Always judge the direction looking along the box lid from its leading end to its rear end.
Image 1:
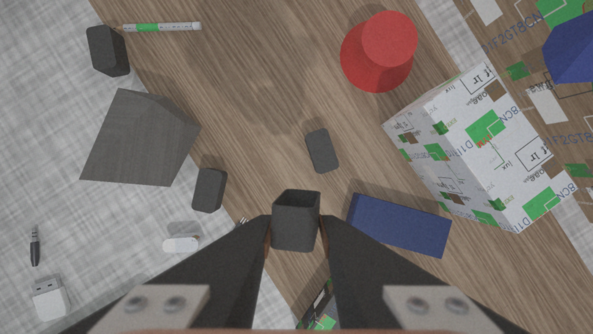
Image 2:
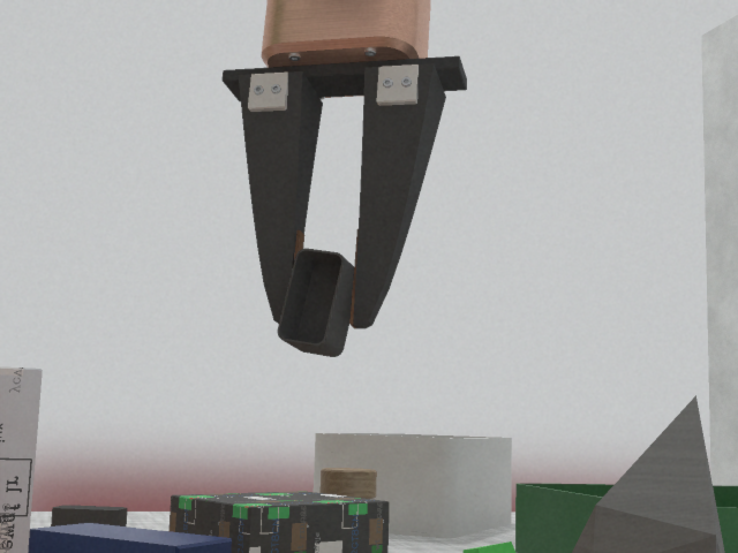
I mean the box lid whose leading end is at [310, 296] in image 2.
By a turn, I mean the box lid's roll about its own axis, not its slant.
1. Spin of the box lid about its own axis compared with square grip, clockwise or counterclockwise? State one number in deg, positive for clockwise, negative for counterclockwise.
9

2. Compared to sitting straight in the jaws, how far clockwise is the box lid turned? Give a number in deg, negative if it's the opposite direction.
9
